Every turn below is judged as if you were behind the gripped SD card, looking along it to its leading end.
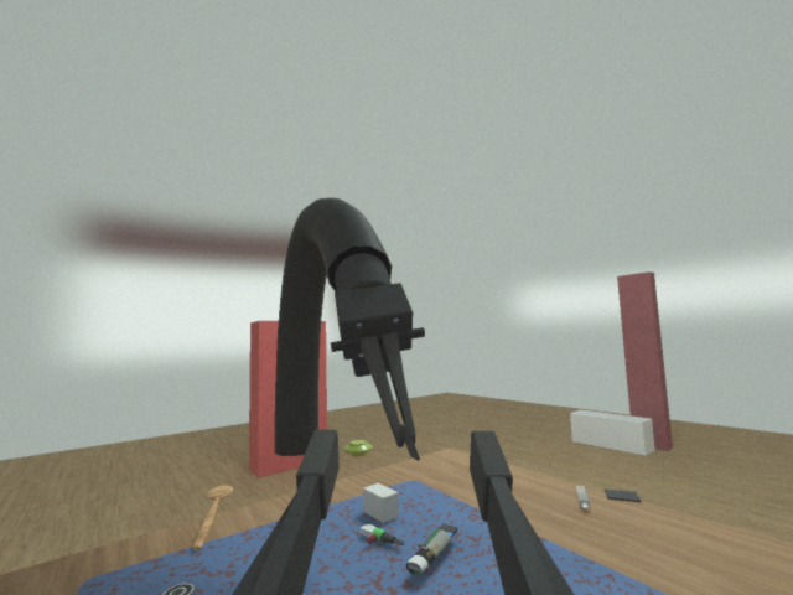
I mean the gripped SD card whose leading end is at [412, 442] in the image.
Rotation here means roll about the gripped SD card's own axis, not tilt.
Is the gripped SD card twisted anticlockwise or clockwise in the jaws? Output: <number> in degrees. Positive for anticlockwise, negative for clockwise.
-11
